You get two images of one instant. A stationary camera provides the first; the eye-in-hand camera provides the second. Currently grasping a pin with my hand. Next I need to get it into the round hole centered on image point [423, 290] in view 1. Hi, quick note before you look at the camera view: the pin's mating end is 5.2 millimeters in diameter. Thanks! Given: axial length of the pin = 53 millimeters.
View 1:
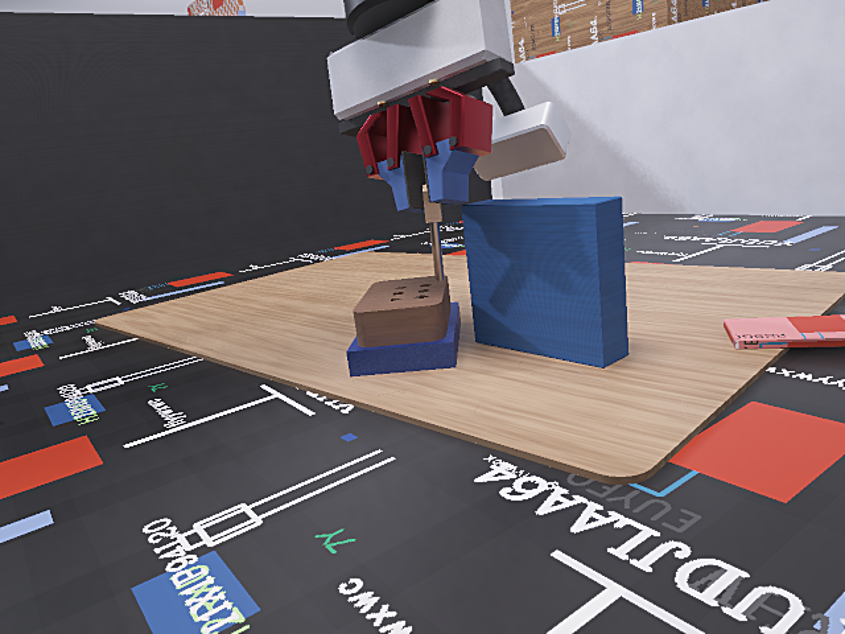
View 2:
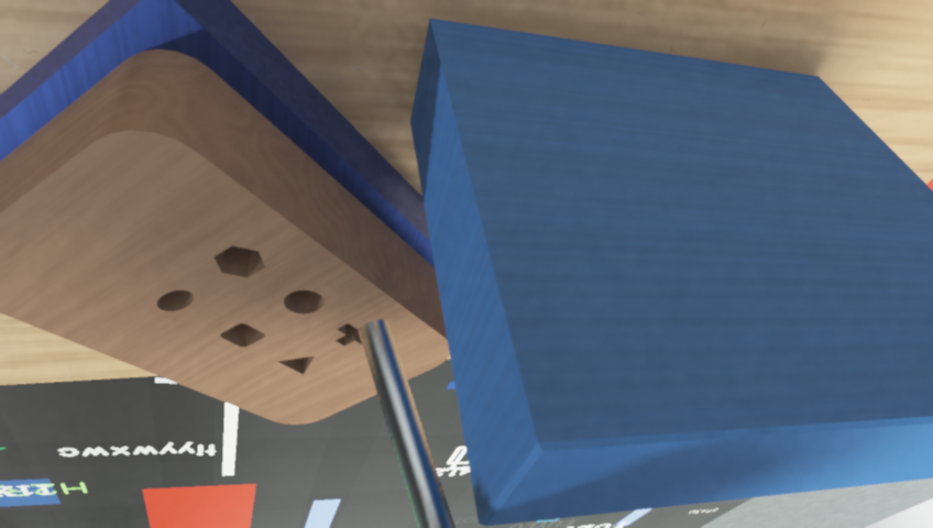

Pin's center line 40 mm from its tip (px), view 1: (433, 211)
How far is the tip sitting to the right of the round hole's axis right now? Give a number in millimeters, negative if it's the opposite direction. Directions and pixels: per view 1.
10
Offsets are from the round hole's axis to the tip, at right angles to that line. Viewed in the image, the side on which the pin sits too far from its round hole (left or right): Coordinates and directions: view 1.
Right
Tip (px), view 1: (439, 278)
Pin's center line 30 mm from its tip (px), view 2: (429, 505)
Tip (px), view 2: (373, 326)
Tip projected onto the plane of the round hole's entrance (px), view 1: (441, 291)
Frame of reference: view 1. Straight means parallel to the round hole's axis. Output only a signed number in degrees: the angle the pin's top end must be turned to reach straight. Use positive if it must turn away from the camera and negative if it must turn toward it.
17.9
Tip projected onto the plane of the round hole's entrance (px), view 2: (370, 292)
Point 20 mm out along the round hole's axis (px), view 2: (302, 405)
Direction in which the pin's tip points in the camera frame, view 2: [-0.35, -0.85, 0.40]
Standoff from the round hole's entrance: 7 mm
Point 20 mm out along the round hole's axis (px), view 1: (419, 256)
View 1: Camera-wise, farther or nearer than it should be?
Nearer
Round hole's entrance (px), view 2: (304, 302)
